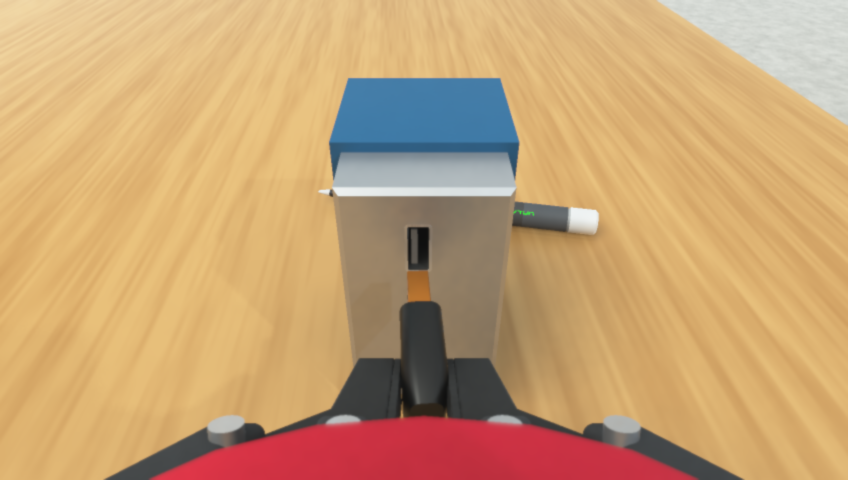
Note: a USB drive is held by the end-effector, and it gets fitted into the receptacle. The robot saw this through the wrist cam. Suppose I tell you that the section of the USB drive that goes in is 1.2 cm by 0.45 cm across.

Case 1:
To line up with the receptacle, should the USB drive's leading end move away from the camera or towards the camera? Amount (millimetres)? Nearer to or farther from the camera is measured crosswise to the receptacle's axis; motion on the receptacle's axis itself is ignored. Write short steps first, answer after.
Tip at [417, 291], receptacle at [418, 249]
Gap along the axis ≈ 9.1 mm
Pushed straight in, it lands at [418, 264]
Its miss has a component of 15.2 px away from the camera
Scale that way ≈ 3.43 px/mm
Offset = 15.2 / 3.43 = 4.4 mm
Answer: 4.4 mm towards
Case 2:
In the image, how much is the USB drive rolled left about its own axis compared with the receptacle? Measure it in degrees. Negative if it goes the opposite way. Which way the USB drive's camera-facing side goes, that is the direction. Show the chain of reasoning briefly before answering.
Across its tip, its midline runs from [407, 291] to [428, 290]
Matched to the receptacle, that would run from [407, 291] to [428, 290]
So it's rolled about 0°
Answer: 0
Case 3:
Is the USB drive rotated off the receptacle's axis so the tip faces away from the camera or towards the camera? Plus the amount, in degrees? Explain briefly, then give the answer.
If it were straight, the USB drive would be seen about 42° from end-on
It's seen about 42° from end-on
Its back end leans 42 - 42 = 0°
Answer: 0 degrees
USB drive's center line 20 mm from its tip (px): [422, 363]
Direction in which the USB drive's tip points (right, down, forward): [-0.05, -0.60, 0.80]
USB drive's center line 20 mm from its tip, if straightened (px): [416, 363]
